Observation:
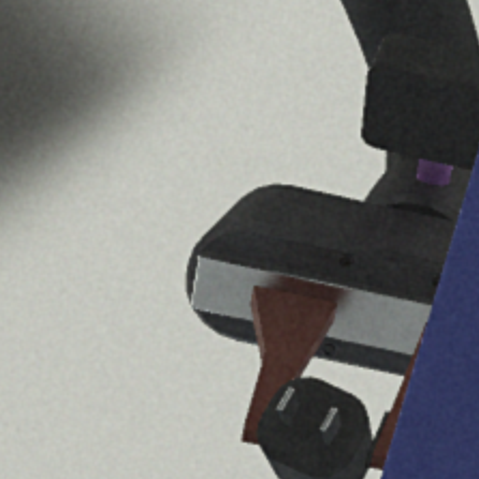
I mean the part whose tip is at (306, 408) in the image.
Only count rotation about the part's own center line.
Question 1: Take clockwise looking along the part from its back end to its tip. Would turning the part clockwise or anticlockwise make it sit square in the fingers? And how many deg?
clockwise, 13°

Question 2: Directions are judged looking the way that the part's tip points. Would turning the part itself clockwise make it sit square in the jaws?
yes

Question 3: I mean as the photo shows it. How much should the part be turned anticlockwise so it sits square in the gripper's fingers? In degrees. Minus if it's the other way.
13
